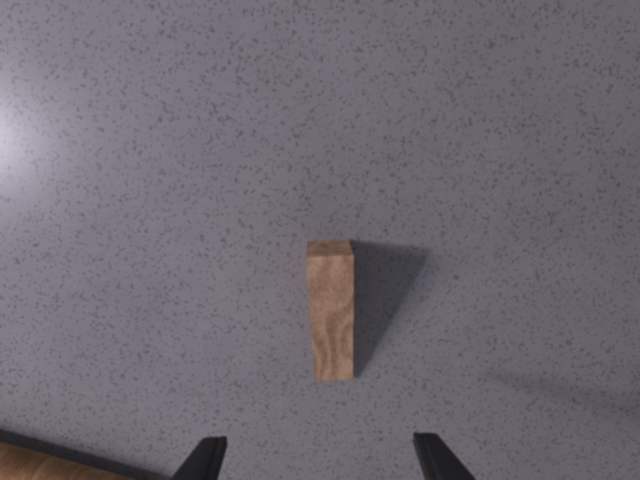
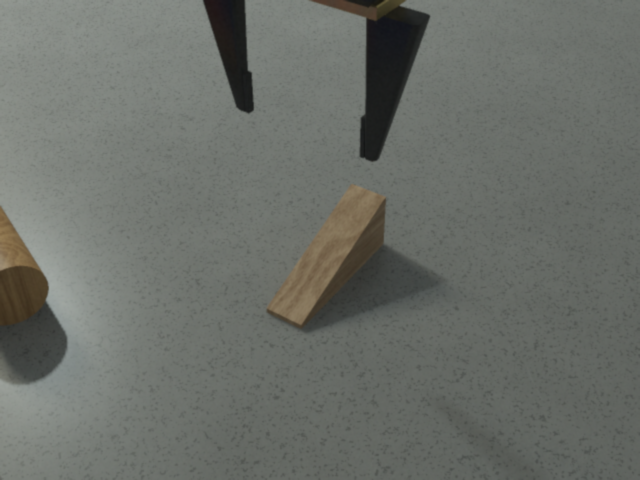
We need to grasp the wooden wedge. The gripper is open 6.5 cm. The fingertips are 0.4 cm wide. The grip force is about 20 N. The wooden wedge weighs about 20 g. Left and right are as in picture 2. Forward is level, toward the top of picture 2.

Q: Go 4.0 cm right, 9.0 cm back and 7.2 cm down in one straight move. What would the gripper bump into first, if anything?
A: Nothing
